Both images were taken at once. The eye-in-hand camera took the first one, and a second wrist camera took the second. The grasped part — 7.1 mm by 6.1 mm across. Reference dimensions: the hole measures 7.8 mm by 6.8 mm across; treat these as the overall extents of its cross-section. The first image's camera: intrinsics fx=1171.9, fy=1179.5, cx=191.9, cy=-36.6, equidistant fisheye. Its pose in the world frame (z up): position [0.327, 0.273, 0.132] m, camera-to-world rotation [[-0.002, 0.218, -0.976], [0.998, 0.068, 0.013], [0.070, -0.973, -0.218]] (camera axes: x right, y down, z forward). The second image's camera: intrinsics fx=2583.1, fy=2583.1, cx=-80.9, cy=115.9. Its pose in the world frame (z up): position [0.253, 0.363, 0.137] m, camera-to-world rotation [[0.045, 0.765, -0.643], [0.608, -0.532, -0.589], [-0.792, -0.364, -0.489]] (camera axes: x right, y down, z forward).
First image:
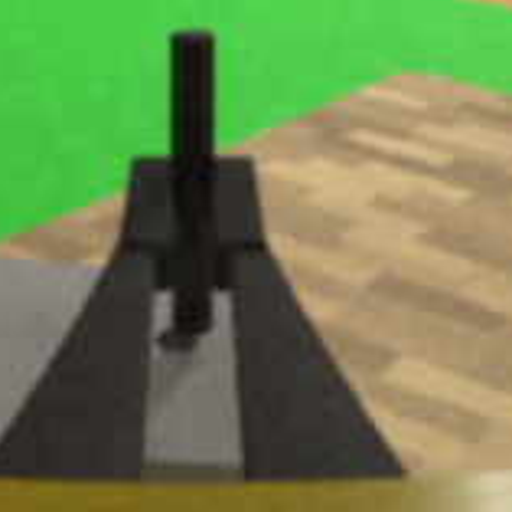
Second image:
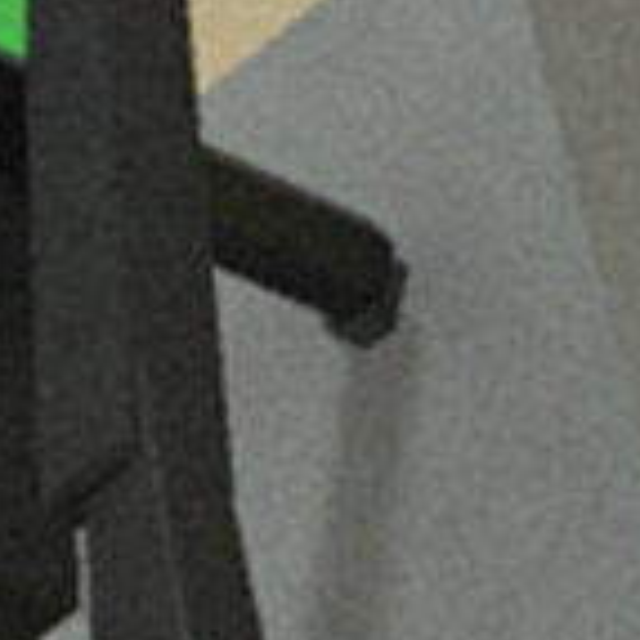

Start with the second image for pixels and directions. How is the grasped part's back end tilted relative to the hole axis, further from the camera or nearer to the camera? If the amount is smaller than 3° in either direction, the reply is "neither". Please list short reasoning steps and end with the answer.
If it were straight, the grasped part would be seen about 51° from end-on
It's seen about 56° from end-on
Its back end leans 56 - 51 = 5° further from the camera, so its tip points nearer to the camera
Answer: further
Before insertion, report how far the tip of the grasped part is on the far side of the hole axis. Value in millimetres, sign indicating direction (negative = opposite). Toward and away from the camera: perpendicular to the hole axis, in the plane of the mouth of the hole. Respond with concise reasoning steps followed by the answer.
The second image: tip at (359, 272), hole at (362, 300)
The first image: tip at (192, 328), hole at (176, 340)
Let g be the gap along the axis, d the offset away from the second image's camera, and s the offset downward in the second image
s ≈ -1.5 mm
In the second image it looks 0.9 mm out along the axis: 0.77 g + 0.64 d = 0.9
In the first image it looks 2.5 mm across the axis (right is positive): -0.68 d - 0.73 s = 2.5
Solving: g = 2.9 mm, d = -2.1 mm
Answer: -2.1
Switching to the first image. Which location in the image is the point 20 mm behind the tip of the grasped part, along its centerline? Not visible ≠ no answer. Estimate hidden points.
(192, 216)
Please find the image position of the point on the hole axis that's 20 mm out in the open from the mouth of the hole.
(184, 233)
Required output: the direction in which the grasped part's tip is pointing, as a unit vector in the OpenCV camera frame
[0.00, 0.99, 0.16]
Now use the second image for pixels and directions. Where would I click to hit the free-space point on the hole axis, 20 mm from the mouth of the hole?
(126, 190)
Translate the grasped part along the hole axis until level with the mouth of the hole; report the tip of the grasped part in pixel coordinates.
(391, 287)
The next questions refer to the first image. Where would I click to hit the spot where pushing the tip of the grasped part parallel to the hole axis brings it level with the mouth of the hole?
(191, 342)
